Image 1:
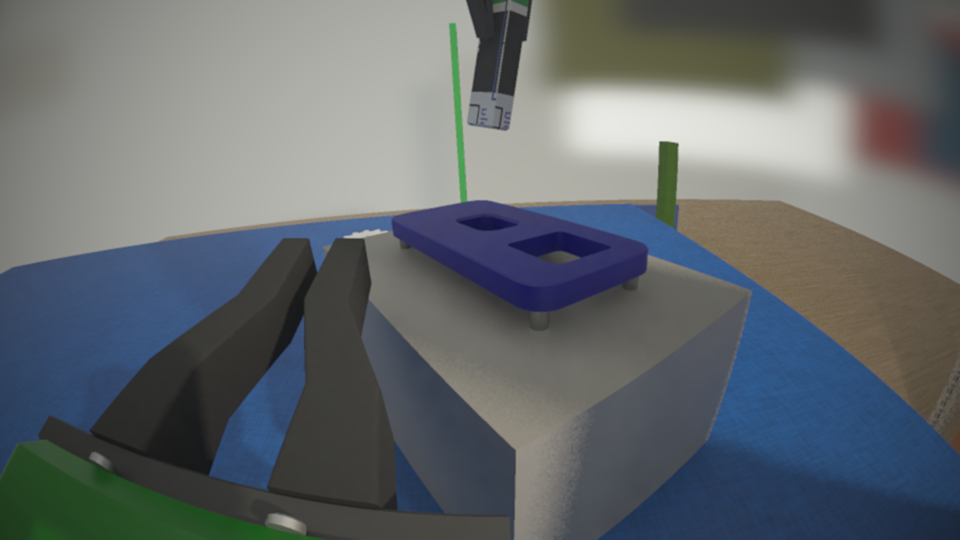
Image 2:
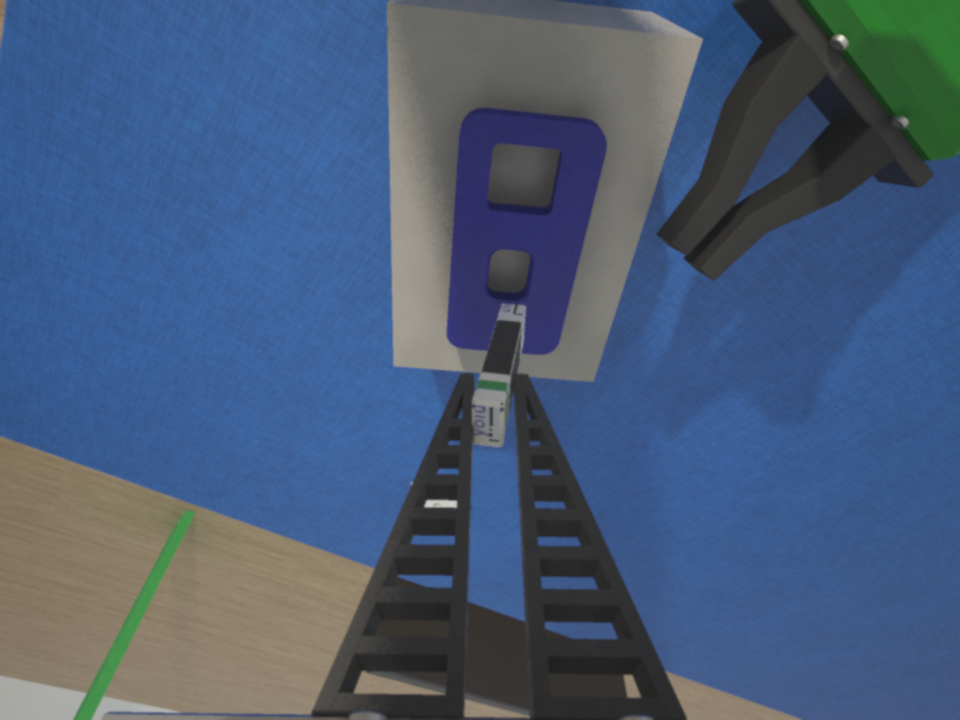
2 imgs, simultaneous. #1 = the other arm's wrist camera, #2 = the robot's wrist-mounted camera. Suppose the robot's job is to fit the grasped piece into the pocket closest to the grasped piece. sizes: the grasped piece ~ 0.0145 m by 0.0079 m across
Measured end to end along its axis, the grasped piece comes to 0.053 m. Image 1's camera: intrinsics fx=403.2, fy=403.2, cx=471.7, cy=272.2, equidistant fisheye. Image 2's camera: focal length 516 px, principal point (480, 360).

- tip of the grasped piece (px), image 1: (487, 128)
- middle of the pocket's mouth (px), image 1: (487, 221)
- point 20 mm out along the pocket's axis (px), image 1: (484, 166)
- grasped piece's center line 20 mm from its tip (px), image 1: (495, 71)
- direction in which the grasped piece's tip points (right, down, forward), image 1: [-0.14, 0.92, 0.36]
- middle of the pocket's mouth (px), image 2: (509, 277)
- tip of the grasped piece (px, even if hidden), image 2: (513, 322)
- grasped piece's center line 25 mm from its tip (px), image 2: (502, 364)
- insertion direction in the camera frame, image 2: [0.01, -0.64, 0.77]
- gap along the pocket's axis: 33.7 mm
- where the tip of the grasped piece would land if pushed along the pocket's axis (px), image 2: (509, 270)
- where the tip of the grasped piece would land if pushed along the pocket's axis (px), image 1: (492, 222)

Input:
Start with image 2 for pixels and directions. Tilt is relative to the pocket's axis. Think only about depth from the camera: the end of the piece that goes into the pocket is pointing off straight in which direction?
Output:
Away from the camera

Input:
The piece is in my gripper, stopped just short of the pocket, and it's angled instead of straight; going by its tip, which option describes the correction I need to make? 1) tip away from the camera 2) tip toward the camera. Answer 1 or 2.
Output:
2

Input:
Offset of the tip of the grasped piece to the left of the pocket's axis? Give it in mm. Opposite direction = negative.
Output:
-0.5

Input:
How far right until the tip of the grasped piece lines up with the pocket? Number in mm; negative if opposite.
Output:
-0.5

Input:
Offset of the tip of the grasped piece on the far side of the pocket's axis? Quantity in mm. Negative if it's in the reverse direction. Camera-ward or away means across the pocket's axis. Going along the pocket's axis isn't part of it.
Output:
-2.9

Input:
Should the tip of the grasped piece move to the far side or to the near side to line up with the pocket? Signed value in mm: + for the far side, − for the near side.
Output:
2.9

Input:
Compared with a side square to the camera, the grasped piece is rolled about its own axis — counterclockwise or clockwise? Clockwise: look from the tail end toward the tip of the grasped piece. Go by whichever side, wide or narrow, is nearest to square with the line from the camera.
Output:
counterclockwise

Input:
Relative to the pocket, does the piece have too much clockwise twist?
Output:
No.

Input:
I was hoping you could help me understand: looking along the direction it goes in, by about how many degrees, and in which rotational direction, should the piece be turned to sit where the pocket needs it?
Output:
5.5° clockwise

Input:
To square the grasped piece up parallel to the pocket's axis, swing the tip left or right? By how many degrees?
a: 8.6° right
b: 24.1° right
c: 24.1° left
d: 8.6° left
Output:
d

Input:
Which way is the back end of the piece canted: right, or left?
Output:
It's canted left.

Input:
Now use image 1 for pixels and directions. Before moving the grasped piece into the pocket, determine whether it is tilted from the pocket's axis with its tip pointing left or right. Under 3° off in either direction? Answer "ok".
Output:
left
